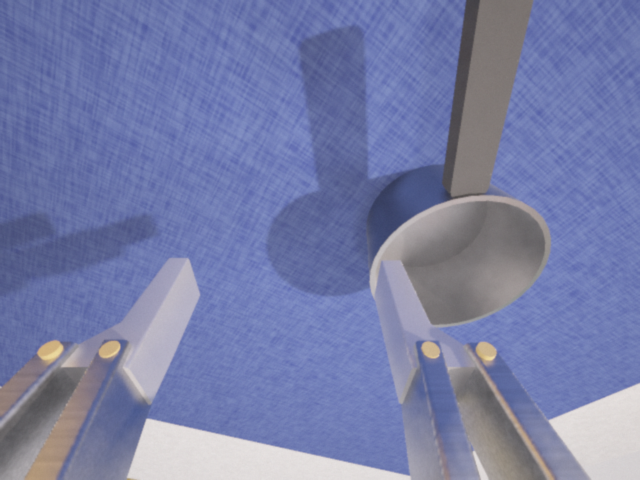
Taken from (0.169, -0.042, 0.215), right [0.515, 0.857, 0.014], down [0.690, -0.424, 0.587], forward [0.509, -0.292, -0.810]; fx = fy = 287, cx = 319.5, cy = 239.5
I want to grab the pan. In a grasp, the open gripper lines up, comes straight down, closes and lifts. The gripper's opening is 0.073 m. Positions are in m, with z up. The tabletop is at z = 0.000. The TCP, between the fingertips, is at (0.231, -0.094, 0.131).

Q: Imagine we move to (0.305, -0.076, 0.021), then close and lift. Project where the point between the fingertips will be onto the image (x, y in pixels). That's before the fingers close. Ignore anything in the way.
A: (367, 233)

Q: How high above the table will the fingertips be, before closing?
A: 0.021 m

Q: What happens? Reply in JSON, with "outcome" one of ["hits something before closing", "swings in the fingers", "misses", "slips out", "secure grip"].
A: {"outcome": "secure grip"}

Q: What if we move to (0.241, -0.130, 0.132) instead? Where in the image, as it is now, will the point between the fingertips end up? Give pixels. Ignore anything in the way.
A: (233, 324)

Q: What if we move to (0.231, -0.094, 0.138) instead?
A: (285, 291)
